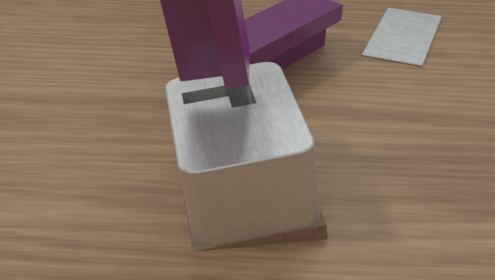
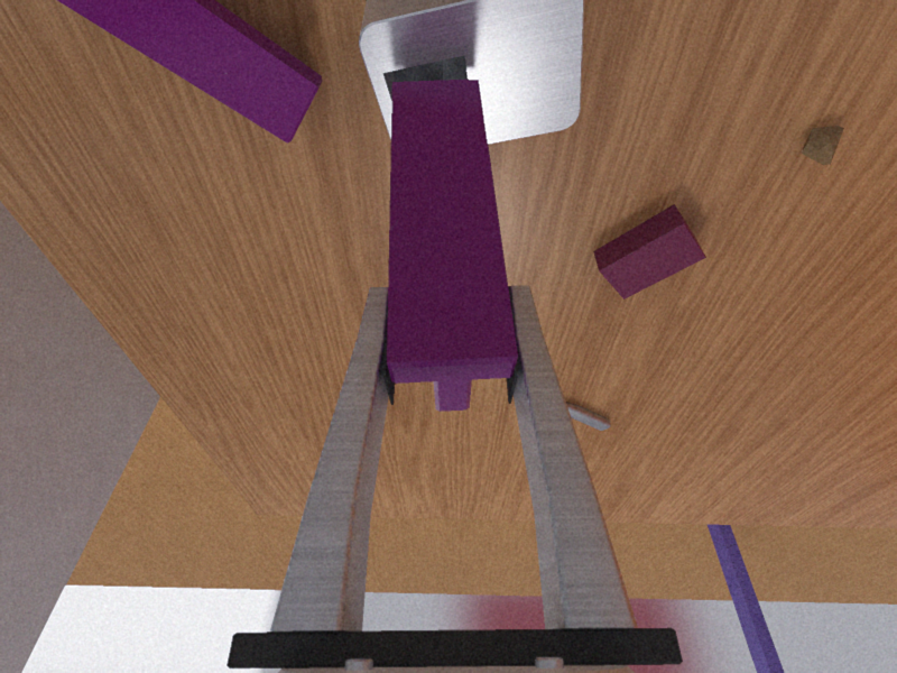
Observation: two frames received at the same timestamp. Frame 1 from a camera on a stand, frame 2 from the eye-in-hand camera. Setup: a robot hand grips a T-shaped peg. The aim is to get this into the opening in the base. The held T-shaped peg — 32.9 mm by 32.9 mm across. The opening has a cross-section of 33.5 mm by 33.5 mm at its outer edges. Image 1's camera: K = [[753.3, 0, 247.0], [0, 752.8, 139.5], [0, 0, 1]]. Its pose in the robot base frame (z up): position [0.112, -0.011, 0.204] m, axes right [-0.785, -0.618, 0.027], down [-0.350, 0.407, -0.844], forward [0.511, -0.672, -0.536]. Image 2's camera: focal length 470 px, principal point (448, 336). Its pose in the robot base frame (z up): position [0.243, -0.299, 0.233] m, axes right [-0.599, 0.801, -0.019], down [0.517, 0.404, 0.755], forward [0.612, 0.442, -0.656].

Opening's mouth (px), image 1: (216, 92)
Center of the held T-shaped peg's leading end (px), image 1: (215, 72)
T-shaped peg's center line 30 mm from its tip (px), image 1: (203, 16)
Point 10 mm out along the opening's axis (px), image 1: (213, 74)
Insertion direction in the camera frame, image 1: [0.11, 0.83, 0.55]
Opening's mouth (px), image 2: (432, 104)
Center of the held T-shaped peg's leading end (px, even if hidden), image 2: (436, 117)
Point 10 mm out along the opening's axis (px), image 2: (432, 117)
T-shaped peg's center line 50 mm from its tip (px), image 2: (441, 205)
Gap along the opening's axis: 11.9 mm
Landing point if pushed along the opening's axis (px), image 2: (436, 101)
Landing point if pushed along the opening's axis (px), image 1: (218, 94)

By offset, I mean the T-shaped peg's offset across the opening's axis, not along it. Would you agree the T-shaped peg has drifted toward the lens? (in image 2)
Yes

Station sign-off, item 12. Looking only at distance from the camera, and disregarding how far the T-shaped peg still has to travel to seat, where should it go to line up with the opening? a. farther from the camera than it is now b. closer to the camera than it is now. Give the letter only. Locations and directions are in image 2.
a

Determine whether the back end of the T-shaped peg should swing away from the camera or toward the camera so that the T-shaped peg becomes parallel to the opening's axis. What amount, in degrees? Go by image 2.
Toward, 3 deg

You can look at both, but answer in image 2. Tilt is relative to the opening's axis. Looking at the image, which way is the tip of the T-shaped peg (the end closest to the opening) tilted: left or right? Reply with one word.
left

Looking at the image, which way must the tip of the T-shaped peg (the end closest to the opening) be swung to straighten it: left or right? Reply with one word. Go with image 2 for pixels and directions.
right

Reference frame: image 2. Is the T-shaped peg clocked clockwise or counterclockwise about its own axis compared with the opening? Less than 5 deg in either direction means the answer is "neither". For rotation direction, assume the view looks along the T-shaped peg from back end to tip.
Clockwise

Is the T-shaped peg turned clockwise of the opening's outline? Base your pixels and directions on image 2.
Yes.
